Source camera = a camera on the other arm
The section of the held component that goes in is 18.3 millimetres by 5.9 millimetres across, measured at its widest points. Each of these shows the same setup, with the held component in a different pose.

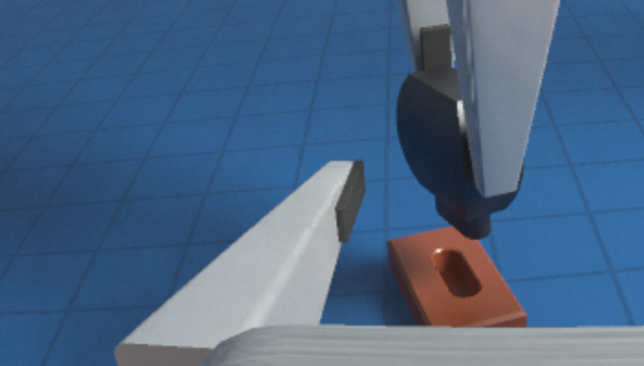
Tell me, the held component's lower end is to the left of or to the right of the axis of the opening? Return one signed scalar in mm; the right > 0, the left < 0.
+2.3
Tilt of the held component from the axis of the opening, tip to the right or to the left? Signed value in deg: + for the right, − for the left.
+1
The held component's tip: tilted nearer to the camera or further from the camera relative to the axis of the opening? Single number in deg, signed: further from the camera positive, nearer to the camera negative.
-4
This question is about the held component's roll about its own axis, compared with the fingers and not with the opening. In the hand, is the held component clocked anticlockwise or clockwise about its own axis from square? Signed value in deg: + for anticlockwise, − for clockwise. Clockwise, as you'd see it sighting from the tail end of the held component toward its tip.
+10
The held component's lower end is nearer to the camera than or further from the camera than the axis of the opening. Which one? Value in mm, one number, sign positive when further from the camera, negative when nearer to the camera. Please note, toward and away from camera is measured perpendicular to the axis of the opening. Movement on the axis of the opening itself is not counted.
+0.9
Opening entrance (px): (455, 271)
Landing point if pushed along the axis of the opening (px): (465, 268)
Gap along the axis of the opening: 12.1 mm

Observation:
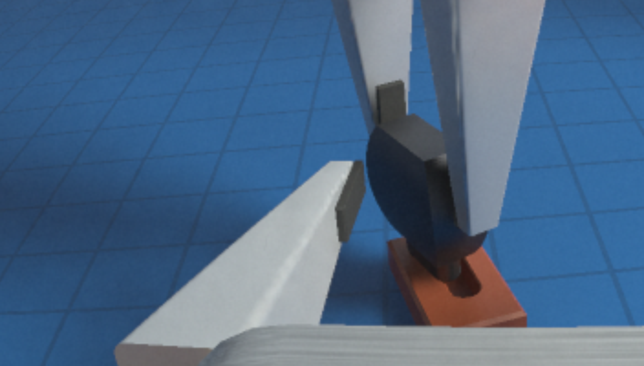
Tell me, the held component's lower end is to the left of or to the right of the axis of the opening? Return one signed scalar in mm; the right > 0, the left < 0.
-4.6
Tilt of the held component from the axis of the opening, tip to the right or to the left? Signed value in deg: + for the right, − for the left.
+2
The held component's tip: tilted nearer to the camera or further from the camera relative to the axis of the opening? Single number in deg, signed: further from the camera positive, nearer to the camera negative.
0
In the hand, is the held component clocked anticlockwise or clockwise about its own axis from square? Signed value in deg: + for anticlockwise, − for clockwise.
0
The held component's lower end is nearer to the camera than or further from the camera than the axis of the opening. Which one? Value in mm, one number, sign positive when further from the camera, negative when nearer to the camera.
+3.8
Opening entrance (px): (455, 271)
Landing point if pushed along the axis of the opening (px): (433, 263)
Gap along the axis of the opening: 0.4 mm

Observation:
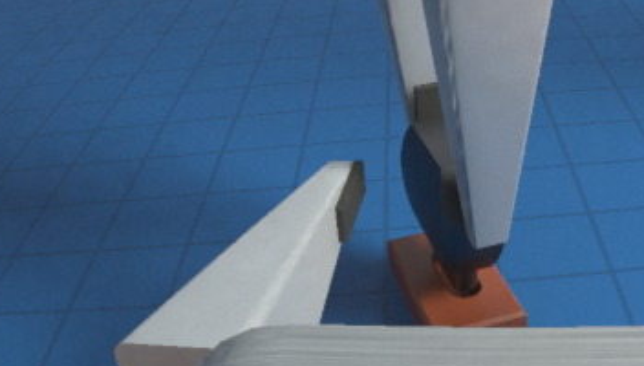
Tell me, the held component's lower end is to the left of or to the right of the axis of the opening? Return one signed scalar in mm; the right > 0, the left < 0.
0.0
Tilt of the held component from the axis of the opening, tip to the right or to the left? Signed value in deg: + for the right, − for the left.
0
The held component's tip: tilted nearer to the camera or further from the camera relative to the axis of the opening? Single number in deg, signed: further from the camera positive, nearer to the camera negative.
0
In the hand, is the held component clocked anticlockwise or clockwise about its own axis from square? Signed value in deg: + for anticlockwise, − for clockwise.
0
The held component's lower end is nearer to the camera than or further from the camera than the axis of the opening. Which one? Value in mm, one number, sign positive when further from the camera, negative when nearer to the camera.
0.0
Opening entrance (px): (455, 271)
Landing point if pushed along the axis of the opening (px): (455, 271)
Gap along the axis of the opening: 0.9 mm

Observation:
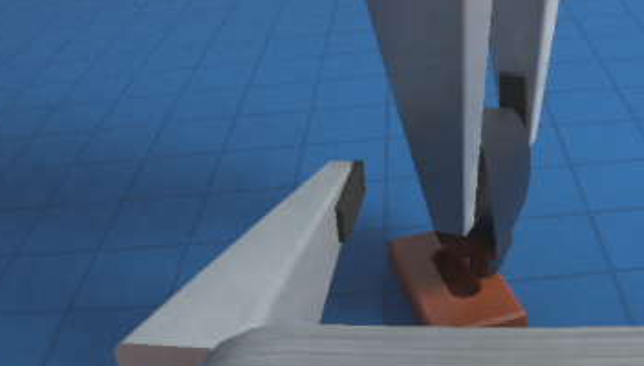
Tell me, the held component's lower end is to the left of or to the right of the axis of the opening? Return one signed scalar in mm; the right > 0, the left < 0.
+8.4
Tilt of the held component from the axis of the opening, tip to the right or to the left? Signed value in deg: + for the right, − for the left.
+4
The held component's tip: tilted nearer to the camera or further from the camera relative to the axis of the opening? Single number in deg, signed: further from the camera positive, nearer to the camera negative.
-4
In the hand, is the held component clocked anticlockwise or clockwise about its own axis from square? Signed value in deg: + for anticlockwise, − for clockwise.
+5
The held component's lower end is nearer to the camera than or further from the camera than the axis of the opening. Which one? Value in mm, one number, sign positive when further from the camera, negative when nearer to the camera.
+3.1
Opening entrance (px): (455, 271)
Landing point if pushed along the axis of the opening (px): (493, 261)
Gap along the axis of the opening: 1.2 mm

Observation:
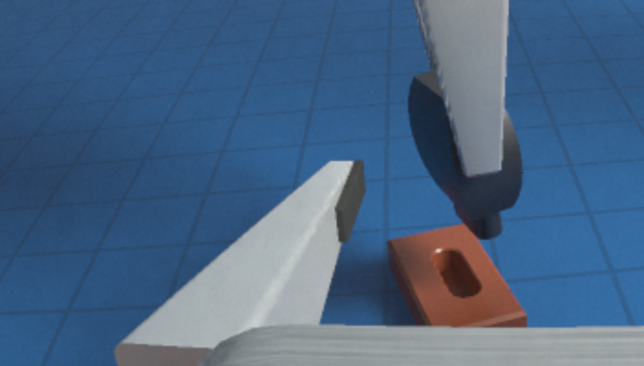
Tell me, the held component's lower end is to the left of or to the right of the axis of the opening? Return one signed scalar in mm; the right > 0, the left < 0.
+5.6
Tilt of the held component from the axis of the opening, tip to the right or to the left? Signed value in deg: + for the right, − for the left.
+8
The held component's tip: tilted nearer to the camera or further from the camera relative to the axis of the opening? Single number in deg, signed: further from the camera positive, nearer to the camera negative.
-6
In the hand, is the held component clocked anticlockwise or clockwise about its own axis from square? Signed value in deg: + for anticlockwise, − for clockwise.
+12
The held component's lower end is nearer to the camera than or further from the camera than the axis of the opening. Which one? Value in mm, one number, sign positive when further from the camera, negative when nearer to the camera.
-1.4
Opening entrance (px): (455, 271)
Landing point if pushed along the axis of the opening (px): (481, 273)
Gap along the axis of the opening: 13.2 mm

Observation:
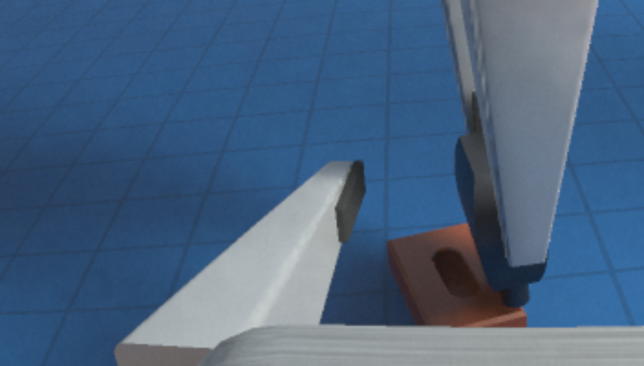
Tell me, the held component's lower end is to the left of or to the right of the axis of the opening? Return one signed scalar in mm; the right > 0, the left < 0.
+11.6
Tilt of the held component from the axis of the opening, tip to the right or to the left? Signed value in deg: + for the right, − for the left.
+6
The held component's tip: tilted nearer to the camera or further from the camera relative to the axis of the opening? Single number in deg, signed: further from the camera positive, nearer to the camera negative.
-5
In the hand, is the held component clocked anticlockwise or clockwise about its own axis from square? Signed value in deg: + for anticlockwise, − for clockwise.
0
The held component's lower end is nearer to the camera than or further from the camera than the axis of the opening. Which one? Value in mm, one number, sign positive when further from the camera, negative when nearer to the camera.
-7.7
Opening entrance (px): (455, 271)
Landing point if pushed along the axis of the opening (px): (510, 290)
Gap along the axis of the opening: 1.1 mm

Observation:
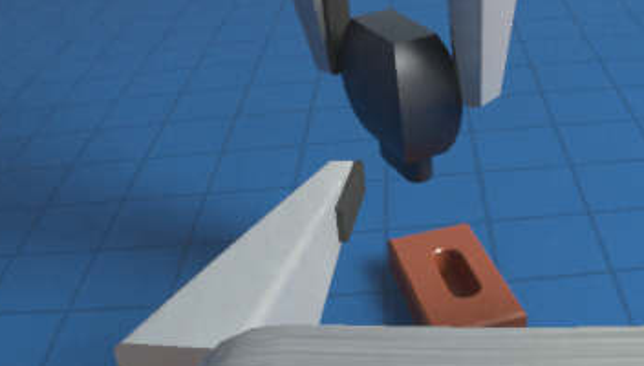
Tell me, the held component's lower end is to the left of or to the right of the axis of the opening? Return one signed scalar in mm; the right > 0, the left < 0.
-8.6
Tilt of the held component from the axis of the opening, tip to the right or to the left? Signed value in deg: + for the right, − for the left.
+1
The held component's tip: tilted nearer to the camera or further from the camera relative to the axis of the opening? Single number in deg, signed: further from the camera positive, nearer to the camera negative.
-1
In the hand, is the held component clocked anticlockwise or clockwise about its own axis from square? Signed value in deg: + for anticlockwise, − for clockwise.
-24
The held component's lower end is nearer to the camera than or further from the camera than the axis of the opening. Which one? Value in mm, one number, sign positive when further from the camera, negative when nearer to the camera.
+7.4
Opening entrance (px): (455, 271)
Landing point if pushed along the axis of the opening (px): (415, 255)
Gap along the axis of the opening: 23.1 mm

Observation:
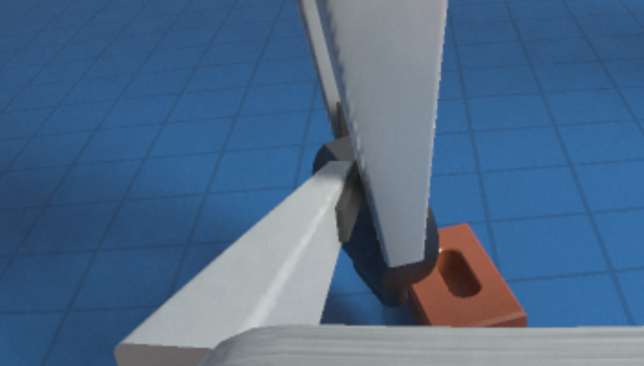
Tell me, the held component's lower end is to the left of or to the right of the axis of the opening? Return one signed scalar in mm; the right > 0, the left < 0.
-16.5
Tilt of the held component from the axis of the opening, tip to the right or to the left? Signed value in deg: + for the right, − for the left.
-1
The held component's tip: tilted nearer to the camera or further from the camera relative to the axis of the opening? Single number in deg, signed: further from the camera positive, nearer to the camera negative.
+5
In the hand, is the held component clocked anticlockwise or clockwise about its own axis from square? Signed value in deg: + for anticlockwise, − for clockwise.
+14
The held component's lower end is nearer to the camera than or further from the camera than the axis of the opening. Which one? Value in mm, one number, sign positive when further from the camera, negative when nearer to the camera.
-2.8
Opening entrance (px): (455, 271)
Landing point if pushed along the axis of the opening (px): (380, 286)
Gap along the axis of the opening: 0.9 mm
